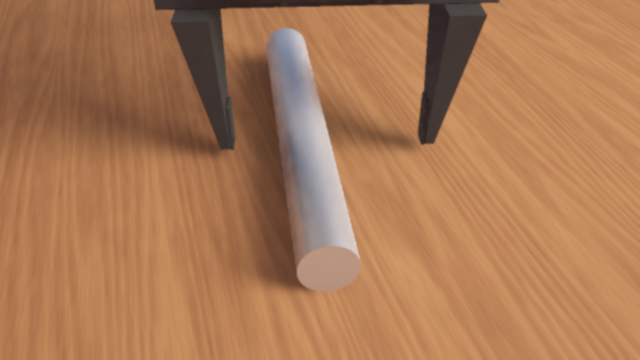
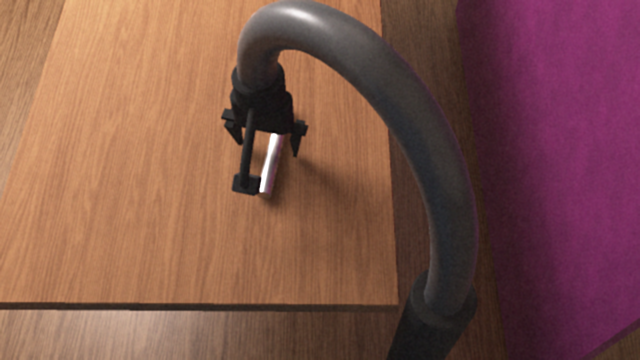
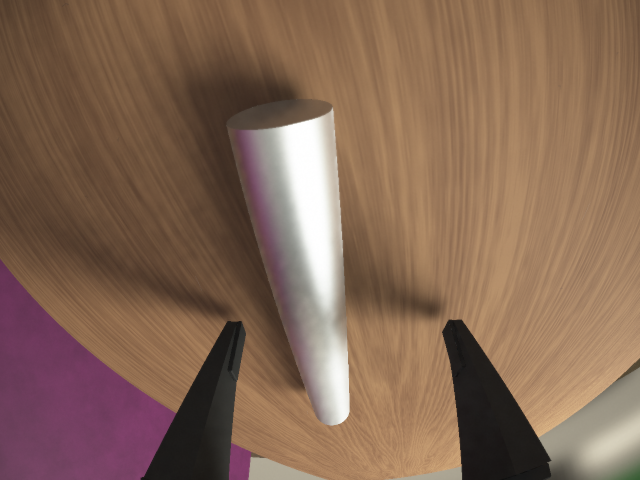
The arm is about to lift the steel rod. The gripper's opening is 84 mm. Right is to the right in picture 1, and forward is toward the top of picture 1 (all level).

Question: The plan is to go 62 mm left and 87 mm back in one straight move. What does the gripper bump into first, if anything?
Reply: The steel rod
